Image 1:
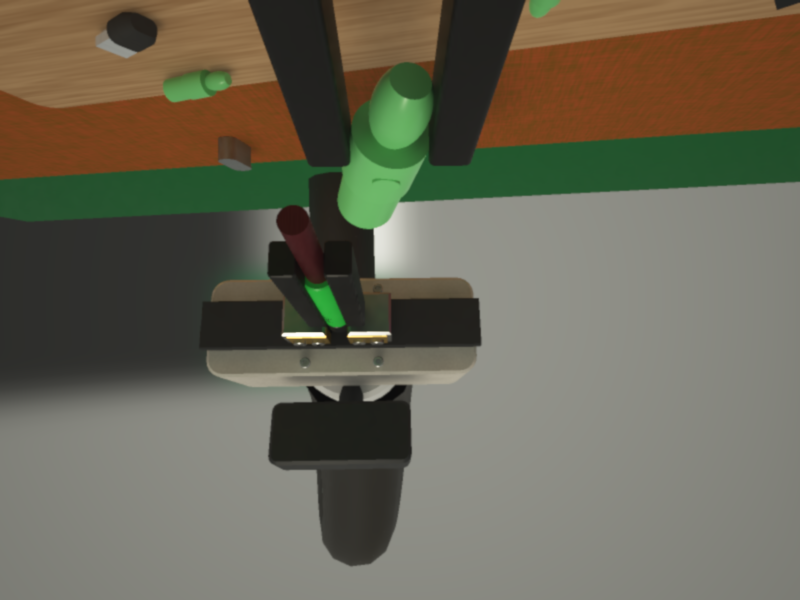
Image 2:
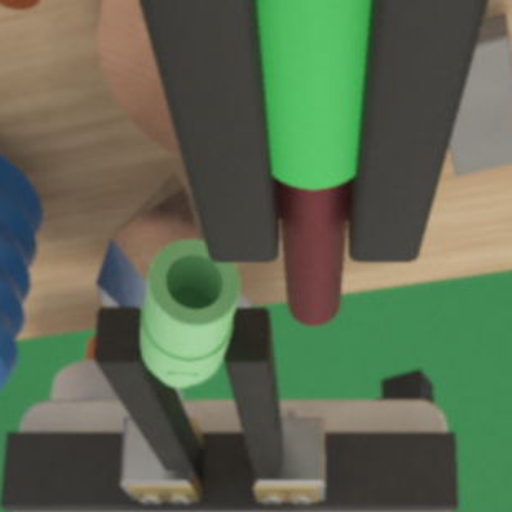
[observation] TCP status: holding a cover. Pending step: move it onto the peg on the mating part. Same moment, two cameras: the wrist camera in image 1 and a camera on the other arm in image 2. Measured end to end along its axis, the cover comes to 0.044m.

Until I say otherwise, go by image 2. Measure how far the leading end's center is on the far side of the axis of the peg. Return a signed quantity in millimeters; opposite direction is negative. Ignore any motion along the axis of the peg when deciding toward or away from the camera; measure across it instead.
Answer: 6.7
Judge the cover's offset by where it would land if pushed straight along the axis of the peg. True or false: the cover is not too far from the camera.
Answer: False
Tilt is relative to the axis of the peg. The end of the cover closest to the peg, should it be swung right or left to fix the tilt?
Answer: It should be swung left.
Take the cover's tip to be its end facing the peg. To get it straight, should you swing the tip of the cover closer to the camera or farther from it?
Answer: farther
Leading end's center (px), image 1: [366, 202]
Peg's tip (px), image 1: [292, 219]
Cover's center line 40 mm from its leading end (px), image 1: [405, 96]
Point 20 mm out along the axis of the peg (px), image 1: [273, 180]
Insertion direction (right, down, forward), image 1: [-0.01, 0.25, 0.97]
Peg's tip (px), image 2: [313, 300]
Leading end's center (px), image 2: [194, 282]
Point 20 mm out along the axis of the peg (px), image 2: [313, 347]
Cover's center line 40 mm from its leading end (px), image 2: [179, 362]
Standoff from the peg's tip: 1.6 mm
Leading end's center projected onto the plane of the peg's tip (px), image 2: [193, 277]
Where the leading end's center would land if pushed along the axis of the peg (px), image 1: [366, 205]
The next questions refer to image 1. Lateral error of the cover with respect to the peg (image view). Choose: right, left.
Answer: Right
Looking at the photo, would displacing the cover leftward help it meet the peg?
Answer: Yes
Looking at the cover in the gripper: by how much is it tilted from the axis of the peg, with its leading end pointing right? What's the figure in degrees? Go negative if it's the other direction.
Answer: -12
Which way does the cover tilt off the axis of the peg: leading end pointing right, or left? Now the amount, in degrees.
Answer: Left, 12°
